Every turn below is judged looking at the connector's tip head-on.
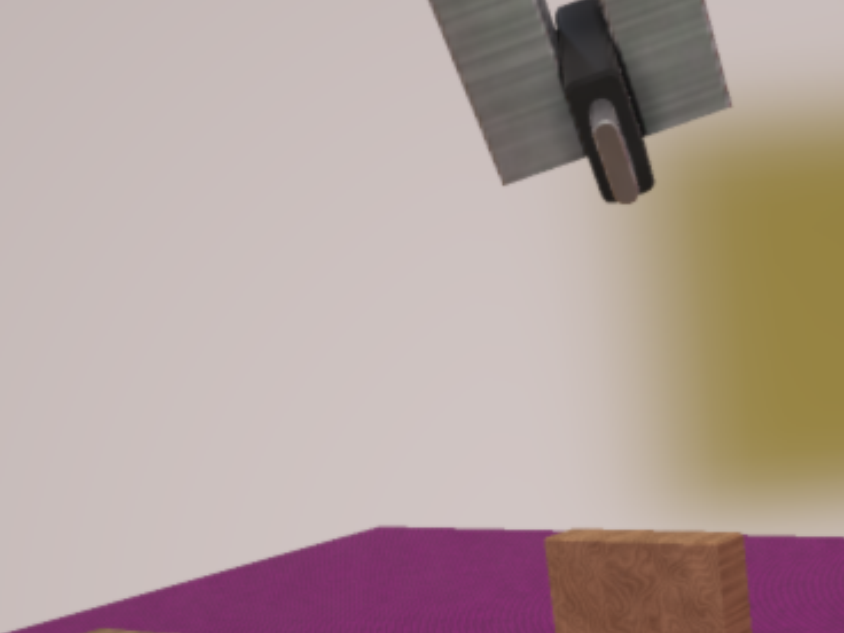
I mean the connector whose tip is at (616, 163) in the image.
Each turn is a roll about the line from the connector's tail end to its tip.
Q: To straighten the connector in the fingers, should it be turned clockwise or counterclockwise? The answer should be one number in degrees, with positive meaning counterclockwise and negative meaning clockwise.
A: 0
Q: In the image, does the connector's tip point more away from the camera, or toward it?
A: Toward
